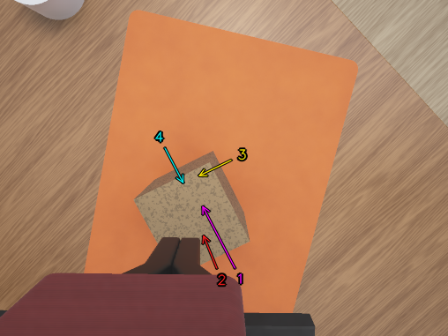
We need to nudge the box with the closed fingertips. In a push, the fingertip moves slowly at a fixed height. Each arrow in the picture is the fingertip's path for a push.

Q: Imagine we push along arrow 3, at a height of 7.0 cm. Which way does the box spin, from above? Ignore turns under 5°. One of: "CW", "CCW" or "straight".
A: CCW
